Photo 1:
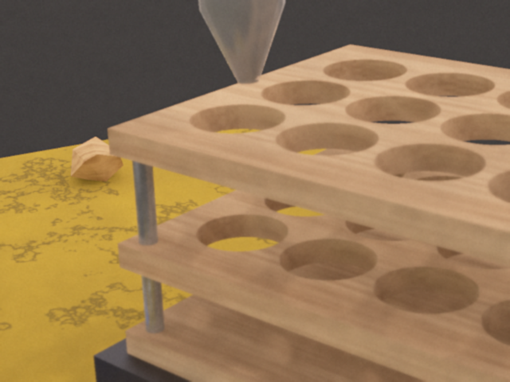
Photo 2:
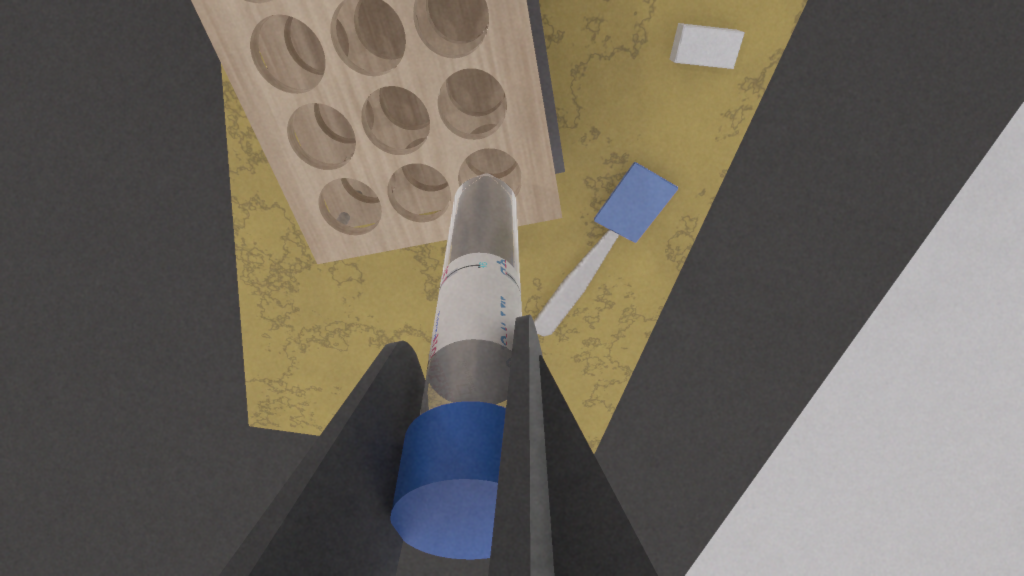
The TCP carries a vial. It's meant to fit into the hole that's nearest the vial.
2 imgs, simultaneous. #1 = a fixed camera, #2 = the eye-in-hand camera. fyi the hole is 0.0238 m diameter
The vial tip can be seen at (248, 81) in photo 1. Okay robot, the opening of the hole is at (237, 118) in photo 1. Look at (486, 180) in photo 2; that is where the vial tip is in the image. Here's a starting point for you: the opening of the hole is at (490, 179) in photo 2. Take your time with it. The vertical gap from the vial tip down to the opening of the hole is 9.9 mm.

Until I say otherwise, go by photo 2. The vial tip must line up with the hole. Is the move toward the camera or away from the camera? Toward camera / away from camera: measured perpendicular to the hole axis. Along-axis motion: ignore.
away

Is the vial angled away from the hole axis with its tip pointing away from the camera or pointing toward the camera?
toward

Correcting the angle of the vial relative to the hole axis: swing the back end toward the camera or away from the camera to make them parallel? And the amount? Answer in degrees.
toward, 4°

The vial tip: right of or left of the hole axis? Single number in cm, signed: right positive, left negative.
-0.1

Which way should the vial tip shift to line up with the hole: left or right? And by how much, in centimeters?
right, 0.1 cm

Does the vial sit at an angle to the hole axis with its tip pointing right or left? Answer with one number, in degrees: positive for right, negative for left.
-1

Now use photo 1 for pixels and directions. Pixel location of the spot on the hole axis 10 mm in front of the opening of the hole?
(235, 79)

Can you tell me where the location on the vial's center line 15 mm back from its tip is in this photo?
(243, 19)

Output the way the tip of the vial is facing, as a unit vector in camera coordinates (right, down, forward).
[0.08, 0.95, 0.31]

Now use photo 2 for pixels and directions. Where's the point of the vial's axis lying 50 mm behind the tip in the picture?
(482, 259)

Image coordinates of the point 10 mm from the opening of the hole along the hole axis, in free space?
(489, 190)

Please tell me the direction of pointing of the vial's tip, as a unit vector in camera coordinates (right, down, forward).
[-0.01, -0.60, 0.80]

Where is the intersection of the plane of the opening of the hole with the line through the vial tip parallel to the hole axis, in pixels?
(487, 170)

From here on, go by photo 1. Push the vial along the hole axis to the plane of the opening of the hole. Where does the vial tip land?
(250, 120)

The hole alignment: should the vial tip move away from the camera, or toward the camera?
away
